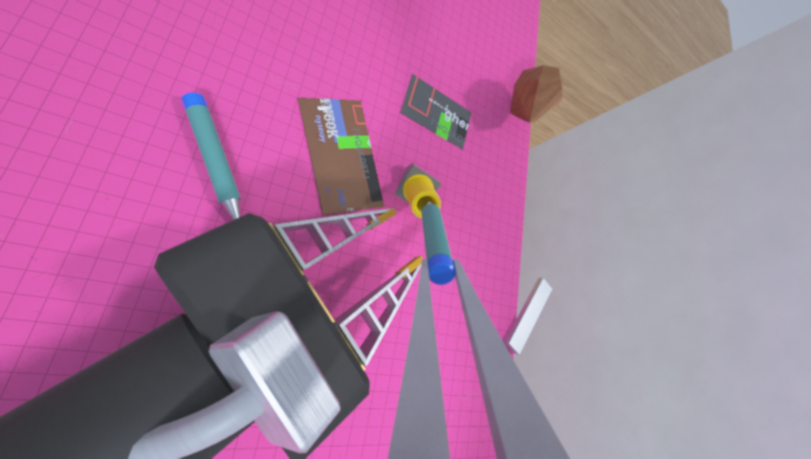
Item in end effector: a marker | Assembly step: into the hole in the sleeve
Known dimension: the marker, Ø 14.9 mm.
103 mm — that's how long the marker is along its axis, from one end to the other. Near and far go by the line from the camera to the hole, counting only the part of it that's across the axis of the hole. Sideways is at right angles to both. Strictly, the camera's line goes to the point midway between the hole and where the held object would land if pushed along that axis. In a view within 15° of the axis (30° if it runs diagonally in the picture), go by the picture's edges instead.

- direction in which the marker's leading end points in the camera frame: [0.00, -0.47, 0.89]
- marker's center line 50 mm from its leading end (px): (433, 230)

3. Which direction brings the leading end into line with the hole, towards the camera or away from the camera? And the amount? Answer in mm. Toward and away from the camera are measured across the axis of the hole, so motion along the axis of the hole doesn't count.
away, 6 mm

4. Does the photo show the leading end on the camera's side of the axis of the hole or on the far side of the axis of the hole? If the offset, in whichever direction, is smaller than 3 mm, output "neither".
camera's side
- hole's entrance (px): (426, 205)
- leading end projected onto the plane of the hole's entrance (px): (426, 198)

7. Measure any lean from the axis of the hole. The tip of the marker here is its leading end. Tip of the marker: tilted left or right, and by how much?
Right by 7°

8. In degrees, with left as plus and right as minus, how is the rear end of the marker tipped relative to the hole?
+7°
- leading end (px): (429, 203)

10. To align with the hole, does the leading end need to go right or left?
left
